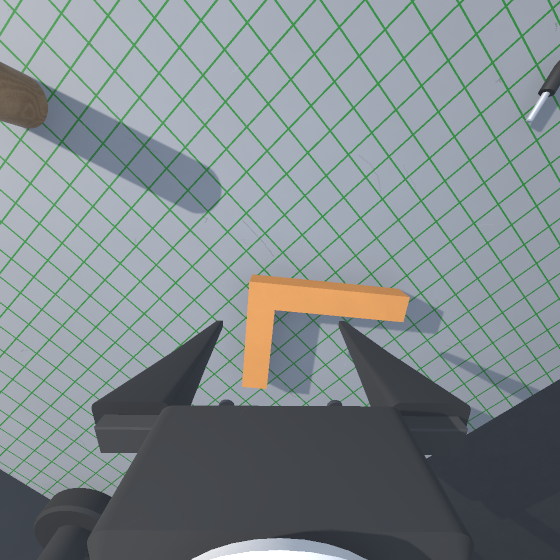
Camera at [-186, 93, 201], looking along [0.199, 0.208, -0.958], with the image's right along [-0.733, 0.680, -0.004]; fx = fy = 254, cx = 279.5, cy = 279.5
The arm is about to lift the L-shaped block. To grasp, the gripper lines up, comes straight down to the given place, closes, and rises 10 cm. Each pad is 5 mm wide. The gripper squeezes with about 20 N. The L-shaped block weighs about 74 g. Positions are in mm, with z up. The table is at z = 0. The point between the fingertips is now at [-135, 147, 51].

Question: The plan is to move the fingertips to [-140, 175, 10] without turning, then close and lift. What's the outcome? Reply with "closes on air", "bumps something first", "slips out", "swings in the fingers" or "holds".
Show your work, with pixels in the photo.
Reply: Open fingertips: [262, 320] and [353, 321]
Their height above the table: 10 mm
Way in: a finger hits the L-shaped block at [257, 323].
Answer: bumps something first
